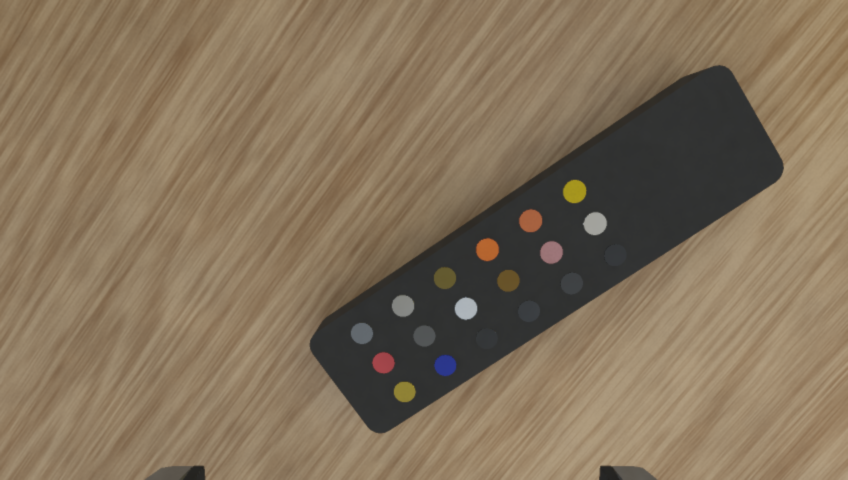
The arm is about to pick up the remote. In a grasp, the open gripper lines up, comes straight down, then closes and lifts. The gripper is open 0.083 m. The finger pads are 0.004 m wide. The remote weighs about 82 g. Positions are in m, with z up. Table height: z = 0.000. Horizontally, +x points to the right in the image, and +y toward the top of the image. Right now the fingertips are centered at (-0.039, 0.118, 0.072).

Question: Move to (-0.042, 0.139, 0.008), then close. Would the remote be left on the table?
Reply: Yes.

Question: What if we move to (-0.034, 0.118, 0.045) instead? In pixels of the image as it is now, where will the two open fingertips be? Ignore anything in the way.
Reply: (269, 410) and (581, 410)

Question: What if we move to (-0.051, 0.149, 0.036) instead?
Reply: (212, 289) and (513, 289)
